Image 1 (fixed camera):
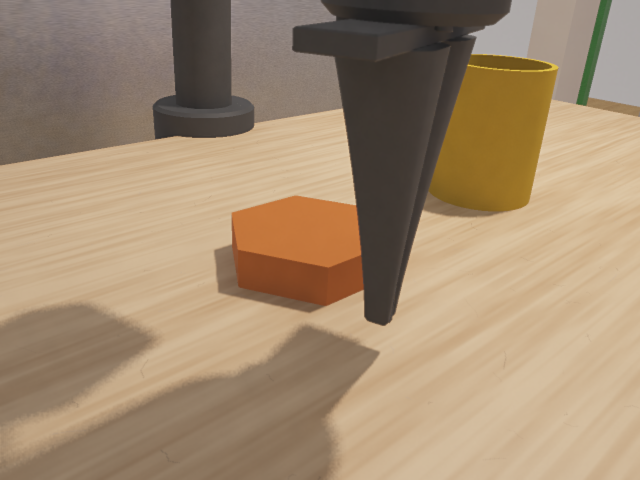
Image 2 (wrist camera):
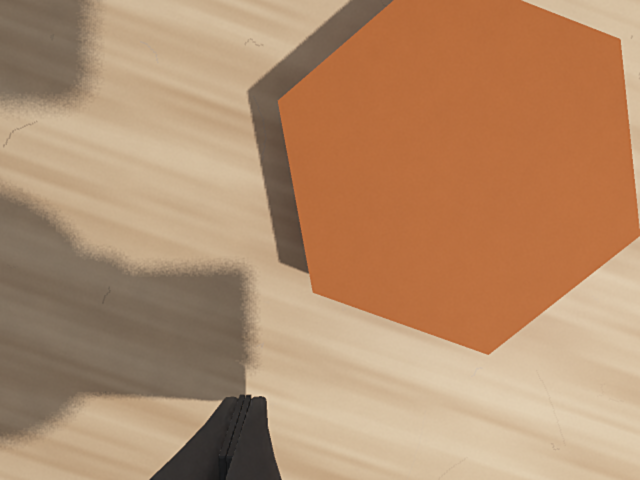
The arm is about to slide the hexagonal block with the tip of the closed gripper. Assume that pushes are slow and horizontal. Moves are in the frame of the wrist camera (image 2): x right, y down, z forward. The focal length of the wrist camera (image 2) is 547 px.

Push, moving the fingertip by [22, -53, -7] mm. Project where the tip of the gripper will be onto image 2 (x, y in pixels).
[337, 192]

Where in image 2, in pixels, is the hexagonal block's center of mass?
[451, 169]

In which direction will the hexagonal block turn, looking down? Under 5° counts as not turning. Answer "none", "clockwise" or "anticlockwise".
clockwise

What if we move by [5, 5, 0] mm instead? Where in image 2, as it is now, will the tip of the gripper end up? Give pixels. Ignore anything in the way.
[268, 431]

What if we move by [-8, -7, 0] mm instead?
[211, 384]
